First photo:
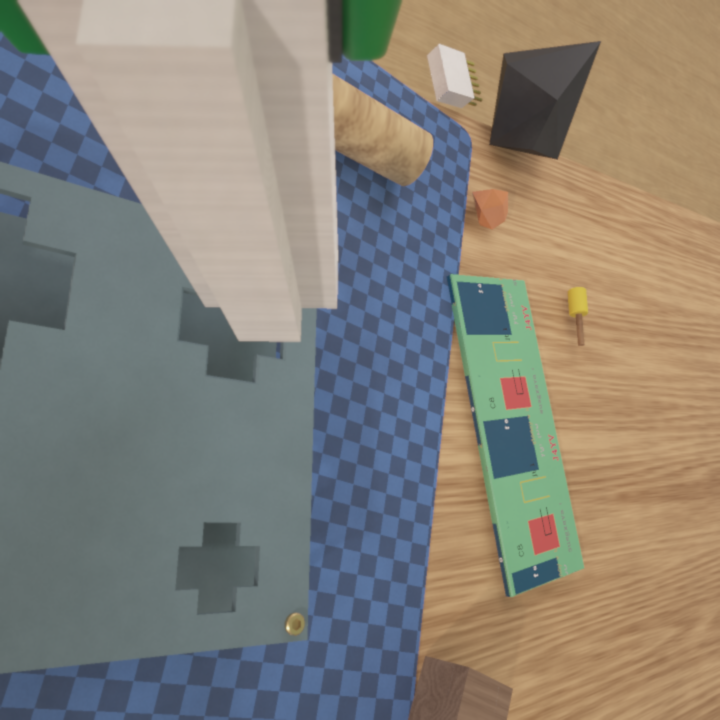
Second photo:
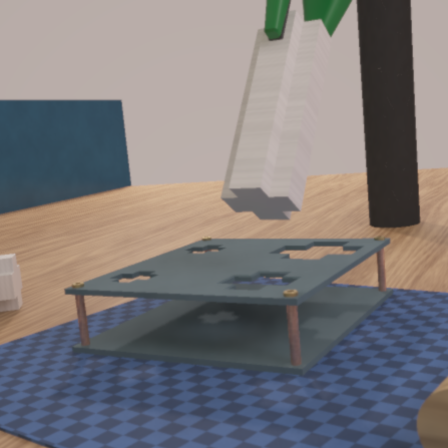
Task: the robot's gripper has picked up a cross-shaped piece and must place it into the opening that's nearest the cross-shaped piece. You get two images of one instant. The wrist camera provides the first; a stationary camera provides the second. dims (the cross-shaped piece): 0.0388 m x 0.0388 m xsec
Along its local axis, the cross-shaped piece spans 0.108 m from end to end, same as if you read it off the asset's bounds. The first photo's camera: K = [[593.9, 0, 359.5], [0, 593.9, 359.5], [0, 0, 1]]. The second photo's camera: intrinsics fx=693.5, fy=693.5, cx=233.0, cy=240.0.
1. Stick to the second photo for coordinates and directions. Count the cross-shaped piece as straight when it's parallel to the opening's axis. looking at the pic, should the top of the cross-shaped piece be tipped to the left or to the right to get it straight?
left

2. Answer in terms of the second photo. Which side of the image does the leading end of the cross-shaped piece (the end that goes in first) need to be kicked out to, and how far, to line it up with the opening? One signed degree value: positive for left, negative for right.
-15°

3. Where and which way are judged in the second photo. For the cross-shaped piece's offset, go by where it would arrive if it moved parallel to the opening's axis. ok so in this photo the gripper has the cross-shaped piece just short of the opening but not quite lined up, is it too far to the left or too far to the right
too far to the right

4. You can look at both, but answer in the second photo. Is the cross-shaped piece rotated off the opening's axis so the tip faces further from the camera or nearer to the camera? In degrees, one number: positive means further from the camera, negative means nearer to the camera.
-30

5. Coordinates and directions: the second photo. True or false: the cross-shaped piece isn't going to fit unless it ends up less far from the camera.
True

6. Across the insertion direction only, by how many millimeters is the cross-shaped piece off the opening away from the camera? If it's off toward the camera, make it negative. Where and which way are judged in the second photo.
+3.8 mm

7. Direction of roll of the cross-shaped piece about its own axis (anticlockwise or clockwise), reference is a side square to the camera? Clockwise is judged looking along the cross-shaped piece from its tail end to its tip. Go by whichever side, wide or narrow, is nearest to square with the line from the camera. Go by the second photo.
Clockwise
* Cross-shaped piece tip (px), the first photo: (272, 279)
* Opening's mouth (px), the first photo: (235, 325)
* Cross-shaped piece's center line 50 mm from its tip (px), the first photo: (245, 185)
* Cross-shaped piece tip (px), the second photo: (260, 204)
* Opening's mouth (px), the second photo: (258, 280)
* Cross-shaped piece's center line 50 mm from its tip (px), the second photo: (276, 122)
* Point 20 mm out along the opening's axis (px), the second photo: (255, 242)
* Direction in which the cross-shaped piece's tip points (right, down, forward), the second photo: [-0.19, 0.92, -0.34]
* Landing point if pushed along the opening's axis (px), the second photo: (266, 277)
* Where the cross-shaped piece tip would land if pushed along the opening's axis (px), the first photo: (222, 316)
